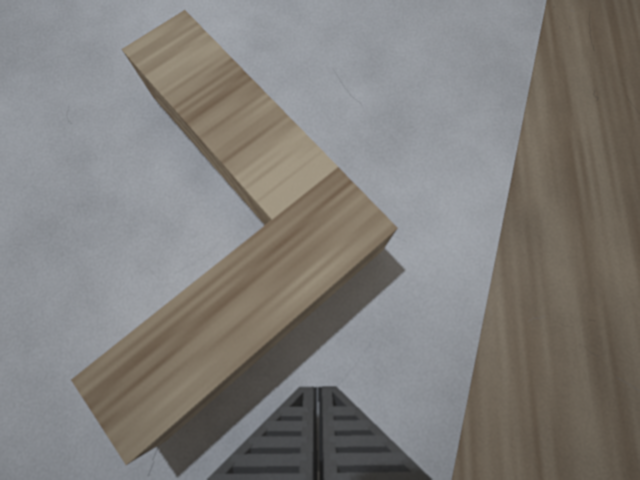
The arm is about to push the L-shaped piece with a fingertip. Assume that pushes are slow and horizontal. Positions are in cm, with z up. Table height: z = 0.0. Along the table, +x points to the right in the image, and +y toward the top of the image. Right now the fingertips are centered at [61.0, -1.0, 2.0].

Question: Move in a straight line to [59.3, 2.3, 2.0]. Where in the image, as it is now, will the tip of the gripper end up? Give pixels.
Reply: [258, 272]

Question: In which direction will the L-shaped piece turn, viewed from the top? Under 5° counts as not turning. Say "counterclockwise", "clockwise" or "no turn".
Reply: no turn

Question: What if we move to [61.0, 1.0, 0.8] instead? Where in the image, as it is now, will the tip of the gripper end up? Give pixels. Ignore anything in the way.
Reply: [317, 320]
